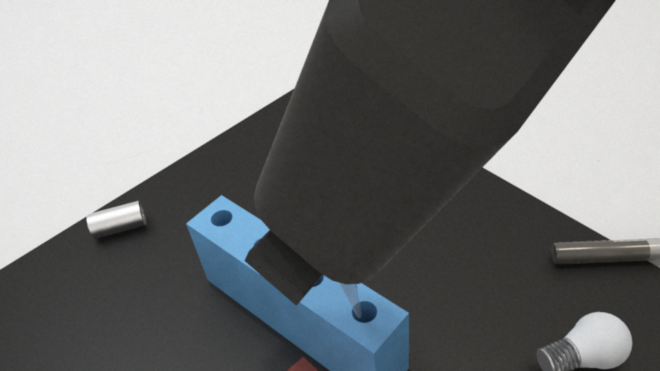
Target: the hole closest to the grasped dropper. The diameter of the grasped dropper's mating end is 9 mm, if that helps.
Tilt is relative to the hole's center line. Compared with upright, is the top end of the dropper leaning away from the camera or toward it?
toward

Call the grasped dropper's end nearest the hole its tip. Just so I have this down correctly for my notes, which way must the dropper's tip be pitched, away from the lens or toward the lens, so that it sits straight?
Toward

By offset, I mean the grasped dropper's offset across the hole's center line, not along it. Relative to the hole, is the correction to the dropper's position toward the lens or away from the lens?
Away from the lens

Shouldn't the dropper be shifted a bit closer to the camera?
No

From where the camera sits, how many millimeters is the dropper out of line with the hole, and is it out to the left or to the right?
2 mm, to the left

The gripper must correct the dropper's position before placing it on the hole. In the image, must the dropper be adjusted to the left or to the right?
To the right

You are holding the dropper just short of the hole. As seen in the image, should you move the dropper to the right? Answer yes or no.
Yes

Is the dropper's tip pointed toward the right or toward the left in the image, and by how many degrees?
Toward the right, 7°

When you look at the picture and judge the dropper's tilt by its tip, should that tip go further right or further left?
The tip should go further left.
